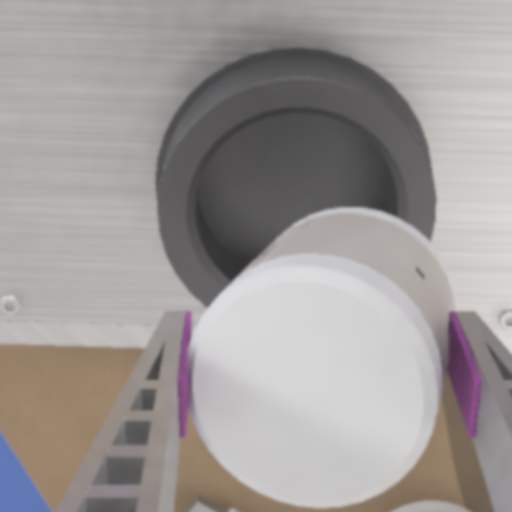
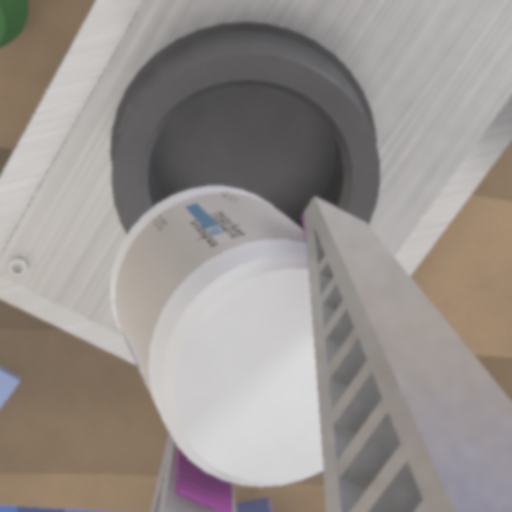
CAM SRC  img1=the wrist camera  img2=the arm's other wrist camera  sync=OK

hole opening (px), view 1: (296, 214)
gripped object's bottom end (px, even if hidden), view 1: (354, 305)
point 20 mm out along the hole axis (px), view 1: (300, 249)
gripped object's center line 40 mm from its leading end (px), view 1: (316, 373)
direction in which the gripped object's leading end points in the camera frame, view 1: [0.26, -0.26, 0.93]
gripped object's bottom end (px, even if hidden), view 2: (206, 279)
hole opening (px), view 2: (246, 182)
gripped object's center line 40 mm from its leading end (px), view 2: (266, 354)
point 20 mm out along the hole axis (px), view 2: (248, 217)
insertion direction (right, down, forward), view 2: [0.00, -0.39, 0.92]
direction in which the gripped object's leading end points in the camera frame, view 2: [-0.27, -0.23, 0.94]
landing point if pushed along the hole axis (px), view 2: (207, 207)
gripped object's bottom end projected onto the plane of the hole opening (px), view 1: (340, 235)
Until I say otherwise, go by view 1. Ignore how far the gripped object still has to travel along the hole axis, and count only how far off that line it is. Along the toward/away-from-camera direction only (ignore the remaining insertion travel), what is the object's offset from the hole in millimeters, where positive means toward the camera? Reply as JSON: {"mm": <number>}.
{"mm": -6.9}
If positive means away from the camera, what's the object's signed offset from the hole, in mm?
+6.9 mm
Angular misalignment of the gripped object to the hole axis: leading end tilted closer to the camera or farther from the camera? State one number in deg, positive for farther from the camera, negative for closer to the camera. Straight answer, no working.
12
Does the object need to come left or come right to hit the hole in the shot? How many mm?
Left, 9.4 mm
